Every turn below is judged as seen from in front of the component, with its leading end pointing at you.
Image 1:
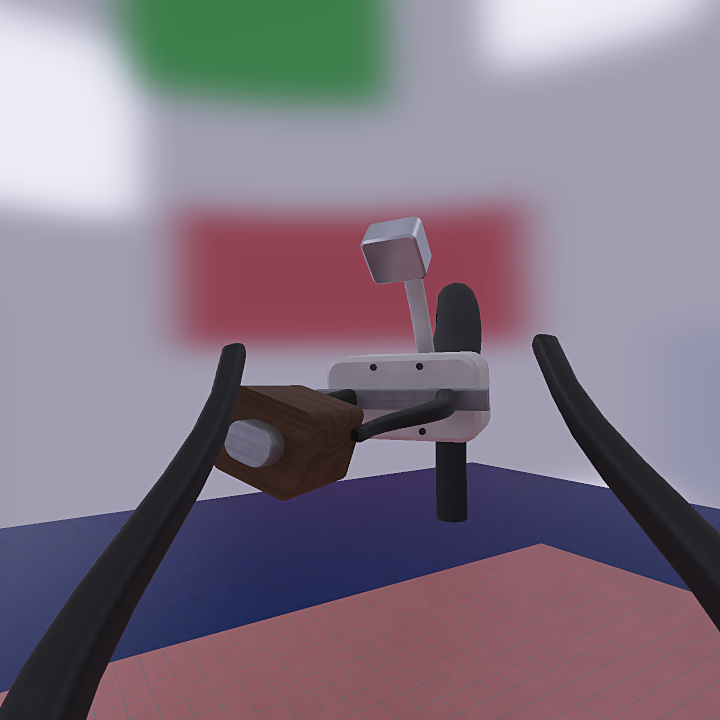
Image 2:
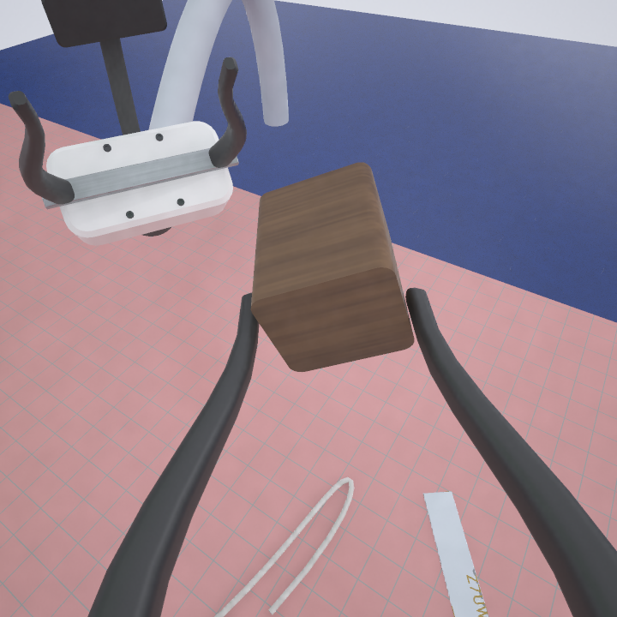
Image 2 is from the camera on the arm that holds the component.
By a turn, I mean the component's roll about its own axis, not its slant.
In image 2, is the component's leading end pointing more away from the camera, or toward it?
Away

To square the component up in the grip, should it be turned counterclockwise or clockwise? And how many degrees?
19° counterclockwise

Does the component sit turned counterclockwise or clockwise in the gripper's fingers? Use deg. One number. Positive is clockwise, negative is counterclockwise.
+19
